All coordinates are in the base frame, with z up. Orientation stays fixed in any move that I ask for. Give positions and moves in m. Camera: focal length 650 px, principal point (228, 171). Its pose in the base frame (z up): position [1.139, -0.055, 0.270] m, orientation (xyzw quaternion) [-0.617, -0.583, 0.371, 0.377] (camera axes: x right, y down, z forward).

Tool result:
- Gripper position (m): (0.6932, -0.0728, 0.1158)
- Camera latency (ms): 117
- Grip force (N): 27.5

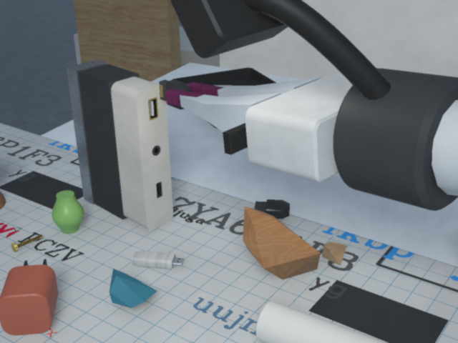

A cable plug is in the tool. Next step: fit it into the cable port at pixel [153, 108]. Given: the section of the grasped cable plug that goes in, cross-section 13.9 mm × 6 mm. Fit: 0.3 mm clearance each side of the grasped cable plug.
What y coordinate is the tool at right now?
-0.0728 m

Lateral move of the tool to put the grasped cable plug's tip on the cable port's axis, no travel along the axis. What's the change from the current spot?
(0.0064, -0.0069, -0.0128)

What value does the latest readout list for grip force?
27.5 N
